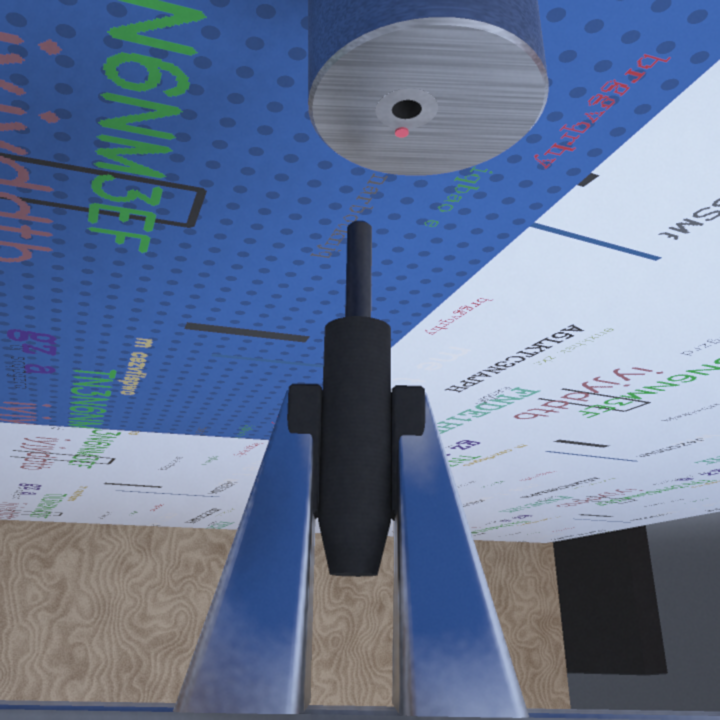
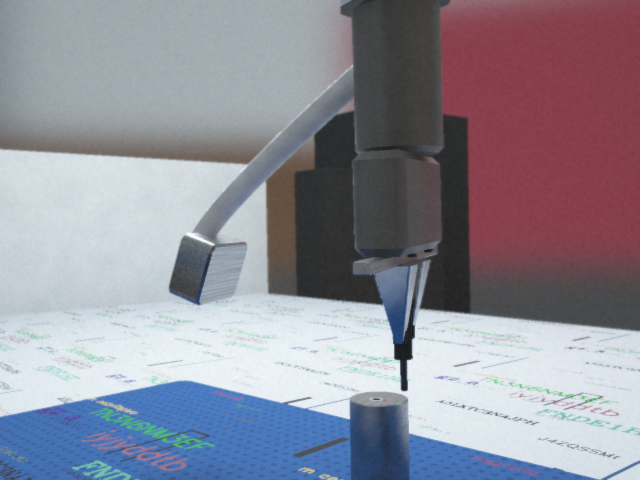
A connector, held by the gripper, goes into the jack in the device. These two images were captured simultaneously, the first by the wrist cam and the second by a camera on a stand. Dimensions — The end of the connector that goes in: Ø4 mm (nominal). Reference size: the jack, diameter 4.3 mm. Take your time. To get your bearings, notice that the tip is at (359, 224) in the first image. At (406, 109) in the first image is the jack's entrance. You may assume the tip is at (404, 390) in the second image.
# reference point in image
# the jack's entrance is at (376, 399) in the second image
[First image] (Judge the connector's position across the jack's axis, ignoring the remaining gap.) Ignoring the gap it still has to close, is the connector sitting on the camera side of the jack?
No
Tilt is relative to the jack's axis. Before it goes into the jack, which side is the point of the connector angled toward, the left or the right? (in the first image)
It's angled toward the right.
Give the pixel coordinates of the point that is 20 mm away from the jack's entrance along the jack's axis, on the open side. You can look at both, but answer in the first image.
(413, 234)
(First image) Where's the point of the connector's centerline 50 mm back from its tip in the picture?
(354, 544)
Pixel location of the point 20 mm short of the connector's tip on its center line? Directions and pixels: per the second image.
(403, 354)
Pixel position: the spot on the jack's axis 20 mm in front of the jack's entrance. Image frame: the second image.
(375, 364)
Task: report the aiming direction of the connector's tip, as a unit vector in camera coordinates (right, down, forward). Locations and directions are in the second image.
[0.03, 1.00, 0.06]
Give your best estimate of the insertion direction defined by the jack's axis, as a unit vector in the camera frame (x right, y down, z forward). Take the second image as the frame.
[0.02, 1.00, 0.02]
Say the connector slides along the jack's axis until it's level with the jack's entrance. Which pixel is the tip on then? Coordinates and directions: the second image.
(404, 405)
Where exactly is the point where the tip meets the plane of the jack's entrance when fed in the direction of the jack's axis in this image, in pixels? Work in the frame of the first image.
(358, 182)
